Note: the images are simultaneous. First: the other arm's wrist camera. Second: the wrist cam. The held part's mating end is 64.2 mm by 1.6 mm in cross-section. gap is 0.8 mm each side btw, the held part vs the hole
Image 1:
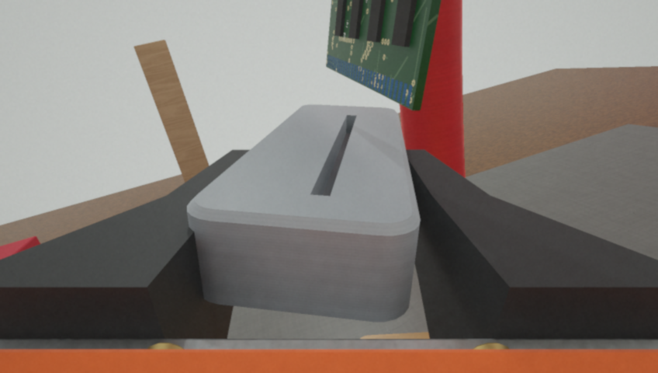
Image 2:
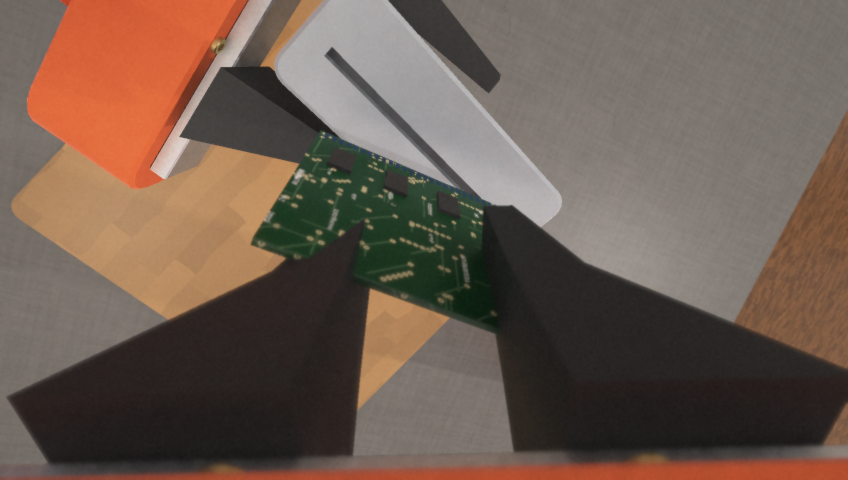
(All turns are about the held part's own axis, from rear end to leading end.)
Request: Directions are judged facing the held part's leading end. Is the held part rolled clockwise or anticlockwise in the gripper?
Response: Anticlockwise
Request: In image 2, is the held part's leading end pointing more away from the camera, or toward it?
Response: Away
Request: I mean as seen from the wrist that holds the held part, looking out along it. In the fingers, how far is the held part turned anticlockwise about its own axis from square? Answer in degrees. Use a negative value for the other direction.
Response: -26
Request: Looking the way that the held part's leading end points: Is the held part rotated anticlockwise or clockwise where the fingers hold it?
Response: Clockwise
